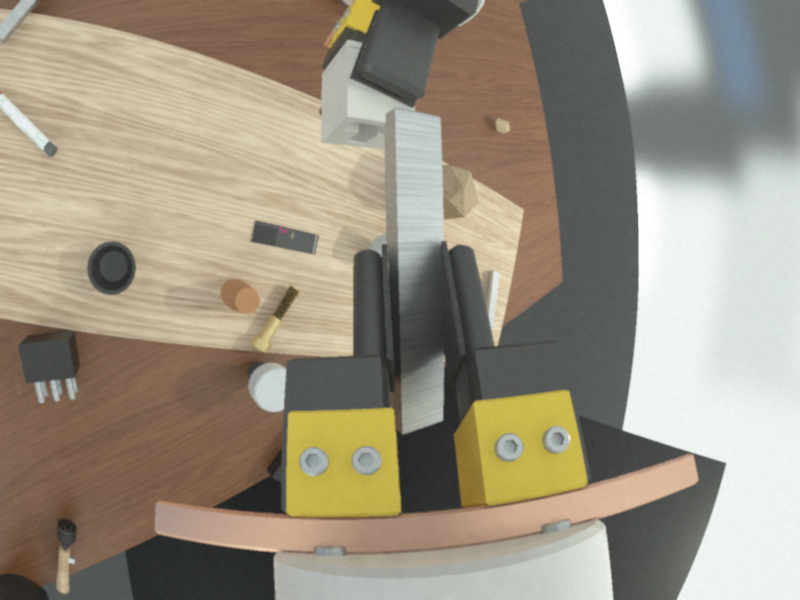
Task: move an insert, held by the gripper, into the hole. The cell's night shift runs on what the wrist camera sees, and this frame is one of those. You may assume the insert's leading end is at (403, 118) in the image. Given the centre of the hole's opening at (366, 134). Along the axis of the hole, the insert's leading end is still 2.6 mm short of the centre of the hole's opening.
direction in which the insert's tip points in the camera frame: [-0.02, -0.98, -0.17]
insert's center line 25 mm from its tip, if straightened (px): (409, 224)
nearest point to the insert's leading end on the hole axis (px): (366, 143)
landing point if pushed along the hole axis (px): (403, 108)
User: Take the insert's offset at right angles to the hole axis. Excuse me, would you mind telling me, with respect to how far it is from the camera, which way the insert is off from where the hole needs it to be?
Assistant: Too near the camera
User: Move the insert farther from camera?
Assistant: Yes
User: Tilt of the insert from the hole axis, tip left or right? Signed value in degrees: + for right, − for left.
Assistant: 1
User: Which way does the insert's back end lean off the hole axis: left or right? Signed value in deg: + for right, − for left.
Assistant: -1
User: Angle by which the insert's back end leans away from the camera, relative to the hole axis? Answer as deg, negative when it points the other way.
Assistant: 6
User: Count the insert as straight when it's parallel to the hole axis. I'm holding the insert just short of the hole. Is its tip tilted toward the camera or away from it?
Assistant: Toward the camera.
